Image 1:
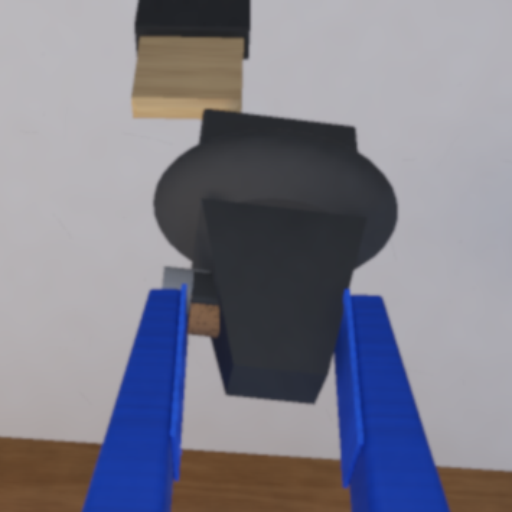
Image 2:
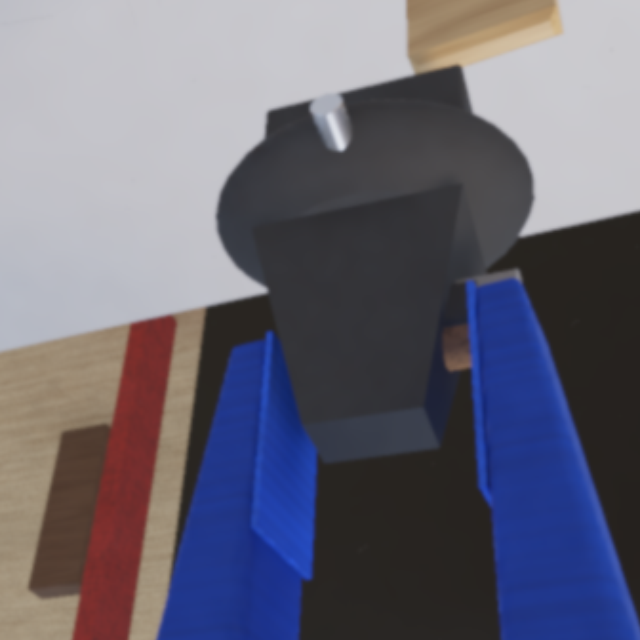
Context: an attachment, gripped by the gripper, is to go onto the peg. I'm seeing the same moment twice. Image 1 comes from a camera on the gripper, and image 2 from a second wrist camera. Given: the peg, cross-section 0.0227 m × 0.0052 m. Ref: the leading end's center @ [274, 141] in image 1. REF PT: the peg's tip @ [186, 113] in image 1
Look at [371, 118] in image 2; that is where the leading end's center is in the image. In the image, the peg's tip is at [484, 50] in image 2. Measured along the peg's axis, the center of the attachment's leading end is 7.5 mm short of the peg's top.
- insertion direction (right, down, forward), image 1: [0.05, -0.82, 0.57]
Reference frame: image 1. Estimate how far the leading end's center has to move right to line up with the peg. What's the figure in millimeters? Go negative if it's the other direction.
-17.9
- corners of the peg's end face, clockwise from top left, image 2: [418, 65], [549, 20], [554, 34], [423, 78]
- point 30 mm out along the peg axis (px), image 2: [497, 192]
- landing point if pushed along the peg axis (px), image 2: [371, 86]
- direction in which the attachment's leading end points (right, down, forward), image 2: [0.04, -0.81, 0.58]
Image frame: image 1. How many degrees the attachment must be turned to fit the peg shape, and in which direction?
6° counterclockwise
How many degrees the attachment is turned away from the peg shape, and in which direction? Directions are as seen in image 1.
6° clockwise
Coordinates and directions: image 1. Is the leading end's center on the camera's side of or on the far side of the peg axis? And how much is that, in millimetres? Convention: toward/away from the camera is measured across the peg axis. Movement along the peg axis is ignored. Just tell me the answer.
0.5 mm to the far side
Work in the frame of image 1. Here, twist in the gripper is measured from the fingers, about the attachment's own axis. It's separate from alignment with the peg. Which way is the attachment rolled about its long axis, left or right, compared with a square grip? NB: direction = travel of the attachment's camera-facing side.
right
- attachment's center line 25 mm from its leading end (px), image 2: [371, 238]
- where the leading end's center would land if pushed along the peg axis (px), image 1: [274, 117]
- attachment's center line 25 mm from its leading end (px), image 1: [274, 234]
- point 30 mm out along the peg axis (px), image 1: [177, 219]
